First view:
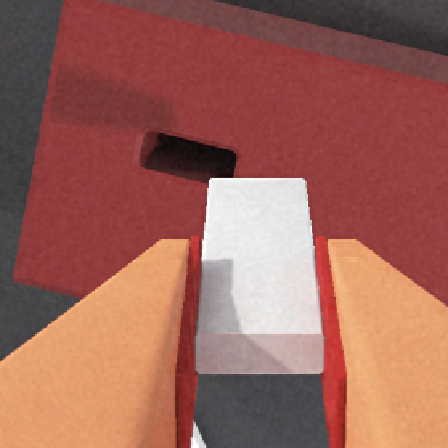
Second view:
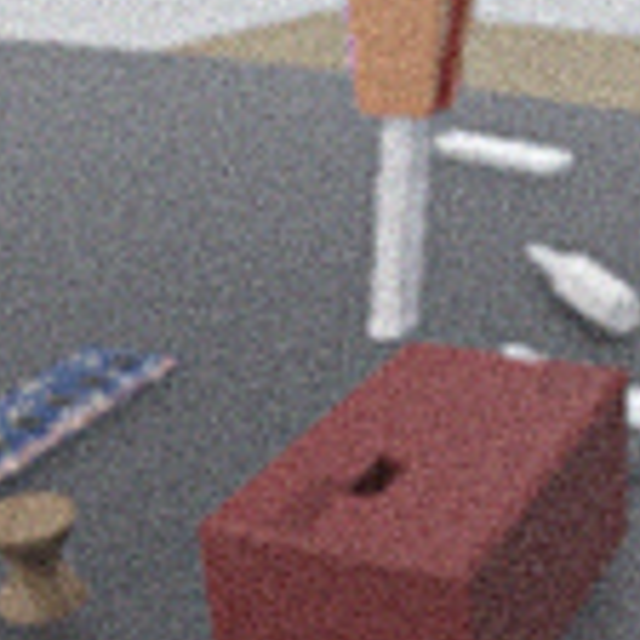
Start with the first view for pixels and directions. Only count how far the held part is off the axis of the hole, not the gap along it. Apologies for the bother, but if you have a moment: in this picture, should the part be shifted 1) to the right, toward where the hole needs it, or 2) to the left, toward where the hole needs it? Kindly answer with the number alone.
2
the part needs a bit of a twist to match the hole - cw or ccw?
cw
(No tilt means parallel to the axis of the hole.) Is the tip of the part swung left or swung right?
It's swung left.
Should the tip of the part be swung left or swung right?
It should be swung right.
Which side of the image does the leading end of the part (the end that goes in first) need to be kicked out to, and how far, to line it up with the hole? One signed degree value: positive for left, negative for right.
-8.8°
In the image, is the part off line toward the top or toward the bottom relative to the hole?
Toward the bottom
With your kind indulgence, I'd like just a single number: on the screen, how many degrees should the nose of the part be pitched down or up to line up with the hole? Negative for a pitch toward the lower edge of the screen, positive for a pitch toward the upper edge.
-4.9°
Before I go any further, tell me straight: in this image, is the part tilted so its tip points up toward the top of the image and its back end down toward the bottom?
Yes
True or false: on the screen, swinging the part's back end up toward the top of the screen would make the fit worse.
False
